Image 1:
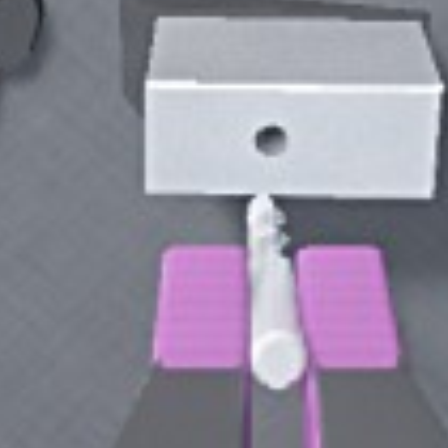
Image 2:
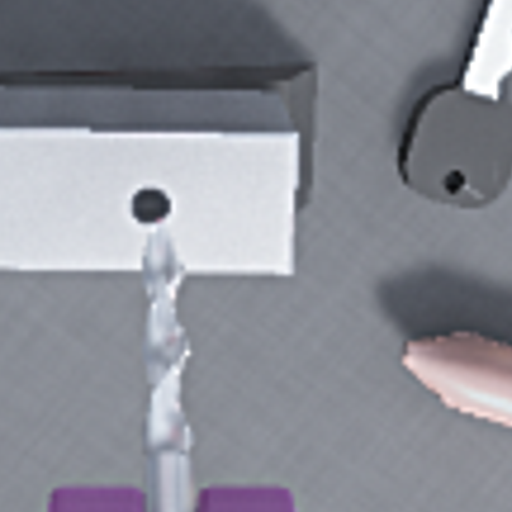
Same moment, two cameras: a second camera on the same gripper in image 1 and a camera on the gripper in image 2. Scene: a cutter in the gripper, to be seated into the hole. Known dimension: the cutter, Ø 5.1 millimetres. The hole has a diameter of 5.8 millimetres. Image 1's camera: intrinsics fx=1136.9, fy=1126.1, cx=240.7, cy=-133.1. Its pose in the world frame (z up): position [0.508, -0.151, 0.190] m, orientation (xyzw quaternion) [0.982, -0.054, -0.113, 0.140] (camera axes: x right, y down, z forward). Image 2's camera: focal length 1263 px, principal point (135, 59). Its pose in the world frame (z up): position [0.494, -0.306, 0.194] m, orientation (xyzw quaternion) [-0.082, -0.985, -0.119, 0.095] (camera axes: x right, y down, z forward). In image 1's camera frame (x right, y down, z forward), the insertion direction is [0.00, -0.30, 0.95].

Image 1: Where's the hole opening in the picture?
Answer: (271, 140)

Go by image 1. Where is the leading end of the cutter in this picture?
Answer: (265, 209)

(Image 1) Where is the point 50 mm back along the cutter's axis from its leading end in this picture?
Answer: (275, 315)

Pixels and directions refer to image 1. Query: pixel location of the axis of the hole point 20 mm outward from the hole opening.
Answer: (275, 213)

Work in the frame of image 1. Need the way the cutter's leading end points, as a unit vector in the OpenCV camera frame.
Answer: [0.00, 0.08, 1.00]

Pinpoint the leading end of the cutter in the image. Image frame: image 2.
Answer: (162, 235)

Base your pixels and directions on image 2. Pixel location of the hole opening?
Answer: (150, 206)

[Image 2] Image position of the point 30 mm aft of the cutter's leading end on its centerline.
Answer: (167, 426)

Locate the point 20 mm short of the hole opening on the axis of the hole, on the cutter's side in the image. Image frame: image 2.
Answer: (152, 260)

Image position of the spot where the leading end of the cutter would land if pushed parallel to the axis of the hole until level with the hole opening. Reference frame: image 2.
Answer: (159, 194)

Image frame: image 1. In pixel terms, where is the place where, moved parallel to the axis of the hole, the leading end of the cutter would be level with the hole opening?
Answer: (263, 150)

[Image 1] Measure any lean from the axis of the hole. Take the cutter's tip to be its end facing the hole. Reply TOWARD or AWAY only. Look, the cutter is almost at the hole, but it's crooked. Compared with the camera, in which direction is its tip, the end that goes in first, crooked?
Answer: AWAY

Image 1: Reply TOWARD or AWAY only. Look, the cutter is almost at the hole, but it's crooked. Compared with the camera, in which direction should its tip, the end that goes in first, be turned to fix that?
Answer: TOWARD

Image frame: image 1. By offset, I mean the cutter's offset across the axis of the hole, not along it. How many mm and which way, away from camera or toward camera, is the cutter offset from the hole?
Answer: 2 mm away from the camera.

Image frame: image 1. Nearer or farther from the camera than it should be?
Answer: farther

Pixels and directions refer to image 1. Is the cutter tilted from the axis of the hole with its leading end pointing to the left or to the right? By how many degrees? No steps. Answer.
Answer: Left, 1°

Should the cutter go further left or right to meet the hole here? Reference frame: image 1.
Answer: right

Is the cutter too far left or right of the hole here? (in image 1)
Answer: left
